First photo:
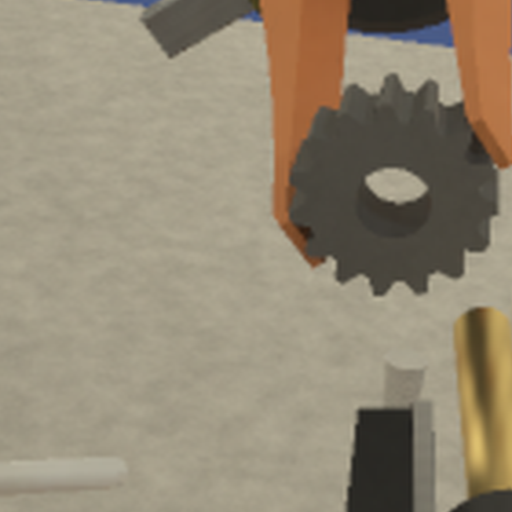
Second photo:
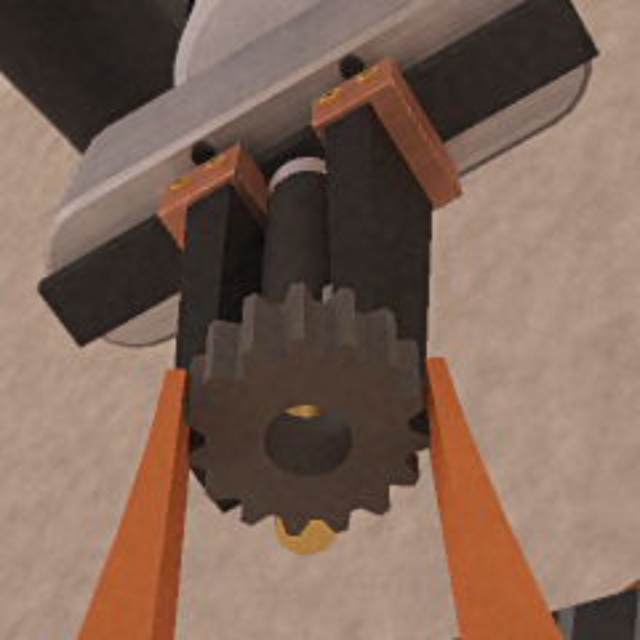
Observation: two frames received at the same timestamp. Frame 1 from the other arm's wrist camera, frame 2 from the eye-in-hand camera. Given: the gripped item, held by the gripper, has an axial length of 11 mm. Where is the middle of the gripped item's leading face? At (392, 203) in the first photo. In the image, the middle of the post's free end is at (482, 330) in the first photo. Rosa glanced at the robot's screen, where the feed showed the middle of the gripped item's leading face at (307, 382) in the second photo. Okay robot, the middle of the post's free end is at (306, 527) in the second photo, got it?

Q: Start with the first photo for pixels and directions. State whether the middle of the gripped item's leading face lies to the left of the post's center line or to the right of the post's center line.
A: left
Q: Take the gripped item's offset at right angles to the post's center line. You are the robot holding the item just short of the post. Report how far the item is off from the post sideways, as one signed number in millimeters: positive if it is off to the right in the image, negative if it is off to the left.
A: -10.1 mm
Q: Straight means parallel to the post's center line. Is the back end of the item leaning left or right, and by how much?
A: Right, 4°
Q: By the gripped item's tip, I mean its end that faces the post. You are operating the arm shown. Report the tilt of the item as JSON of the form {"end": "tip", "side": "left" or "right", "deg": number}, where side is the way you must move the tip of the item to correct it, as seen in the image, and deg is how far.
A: {"end": "tip", "side": "right", "deg": 4}
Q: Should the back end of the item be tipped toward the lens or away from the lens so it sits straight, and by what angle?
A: Toward the lens, 8°
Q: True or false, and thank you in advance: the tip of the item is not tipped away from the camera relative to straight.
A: True
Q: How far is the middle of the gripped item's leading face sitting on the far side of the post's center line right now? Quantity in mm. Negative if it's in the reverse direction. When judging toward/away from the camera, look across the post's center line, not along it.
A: -18.3
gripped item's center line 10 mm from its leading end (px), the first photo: (398, 172)
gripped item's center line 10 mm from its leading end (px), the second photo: (308, 436)
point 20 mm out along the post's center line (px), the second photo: (306, 623)
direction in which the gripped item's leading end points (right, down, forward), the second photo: [-0.07, -0.53, 0.85]
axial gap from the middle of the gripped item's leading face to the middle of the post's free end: 3.3 mm
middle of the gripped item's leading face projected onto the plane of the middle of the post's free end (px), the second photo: (307, 370)
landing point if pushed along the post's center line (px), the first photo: (393, 218)
